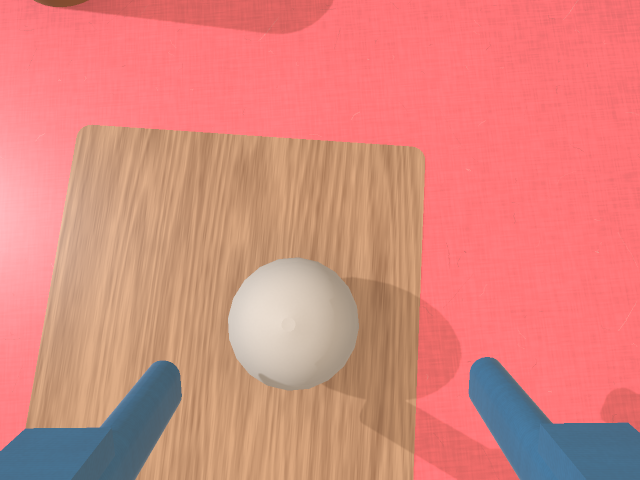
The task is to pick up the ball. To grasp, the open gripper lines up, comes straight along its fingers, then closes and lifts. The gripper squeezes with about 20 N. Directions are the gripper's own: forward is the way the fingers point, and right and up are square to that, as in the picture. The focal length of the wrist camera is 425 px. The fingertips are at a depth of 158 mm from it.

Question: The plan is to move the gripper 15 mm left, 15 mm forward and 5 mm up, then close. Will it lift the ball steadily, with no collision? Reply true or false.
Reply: false

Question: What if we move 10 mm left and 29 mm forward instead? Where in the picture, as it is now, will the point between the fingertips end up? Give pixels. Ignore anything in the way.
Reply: (301, 347)

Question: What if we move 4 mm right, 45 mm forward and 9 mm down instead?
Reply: (332, 350)
